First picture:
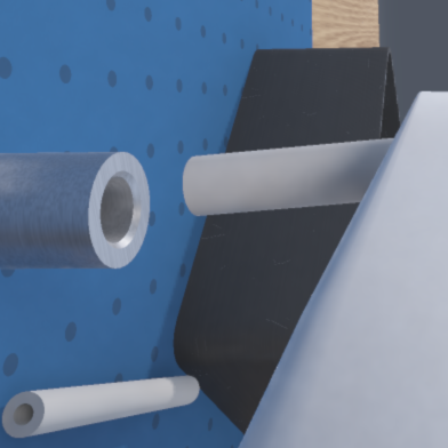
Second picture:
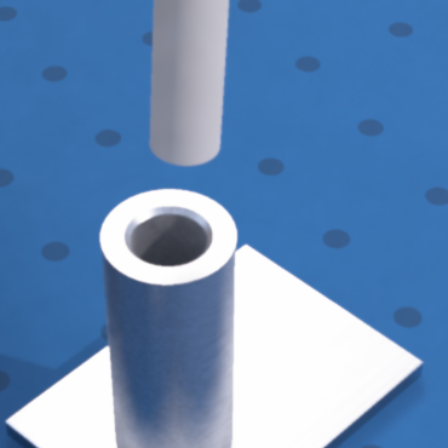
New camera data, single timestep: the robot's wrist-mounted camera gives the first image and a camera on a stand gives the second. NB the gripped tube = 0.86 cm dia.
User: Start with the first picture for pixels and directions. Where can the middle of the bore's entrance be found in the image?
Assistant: (121, 209)
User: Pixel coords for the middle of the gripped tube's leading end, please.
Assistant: (197, 185)
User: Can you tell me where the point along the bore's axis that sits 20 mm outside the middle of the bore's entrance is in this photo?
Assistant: (254, 208)
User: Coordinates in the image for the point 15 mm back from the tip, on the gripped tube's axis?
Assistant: (298, 177)
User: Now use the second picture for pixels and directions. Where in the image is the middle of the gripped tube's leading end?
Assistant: (184, 144)
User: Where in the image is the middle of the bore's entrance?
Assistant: (168, 235)
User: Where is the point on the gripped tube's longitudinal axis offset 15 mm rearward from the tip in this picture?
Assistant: (189, 40)
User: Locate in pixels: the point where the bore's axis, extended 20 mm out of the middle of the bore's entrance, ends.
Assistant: (165, 112)
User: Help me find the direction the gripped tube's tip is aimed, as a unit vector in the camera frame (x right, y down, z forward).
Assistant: [-0.07, 0.73, 0.68]
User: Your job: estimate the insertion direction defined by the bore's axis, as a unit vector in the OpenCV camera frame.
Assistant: [-0.02, 0.68, 0.74]
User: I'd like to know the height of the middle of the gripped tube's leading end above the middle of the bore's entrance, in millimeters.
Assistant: 12.2 mm
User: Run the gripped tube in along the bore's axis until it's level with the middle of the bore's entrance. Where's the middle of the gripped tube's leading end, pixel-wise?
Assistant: (186, 217)
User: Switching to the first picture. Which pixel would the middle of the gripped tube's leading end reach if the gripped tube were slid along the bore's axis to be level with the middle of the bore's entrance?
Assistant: (114, 186)
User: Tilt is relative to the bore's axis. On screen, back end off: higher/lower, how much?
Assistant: Higher, 4°
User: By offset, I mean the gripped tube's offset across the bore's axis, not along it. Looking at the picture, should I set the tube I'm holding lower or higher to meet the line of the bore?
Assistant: lower
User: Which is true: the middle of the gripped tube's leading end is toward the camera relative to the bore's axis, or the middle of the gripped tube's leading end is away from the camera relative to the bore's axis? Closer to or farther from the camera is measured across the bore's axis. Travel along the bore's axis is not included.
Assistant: Toward
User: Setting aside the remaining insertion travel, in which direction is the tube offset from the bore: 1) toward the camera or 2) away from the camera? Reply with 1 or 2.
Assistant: 1
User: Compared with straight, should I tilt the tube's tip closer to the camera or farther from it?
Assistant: Closer to the camera.
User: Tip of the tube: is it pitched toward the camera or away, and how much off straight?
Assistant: Away, 3°
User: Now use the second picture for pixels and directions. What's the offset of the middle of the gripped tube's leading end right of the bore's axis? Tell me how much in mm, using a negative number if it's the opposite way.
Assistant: 2.3
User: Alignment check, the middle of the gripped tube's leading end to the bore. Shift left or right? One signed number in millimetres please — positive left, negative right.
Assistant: 2.3
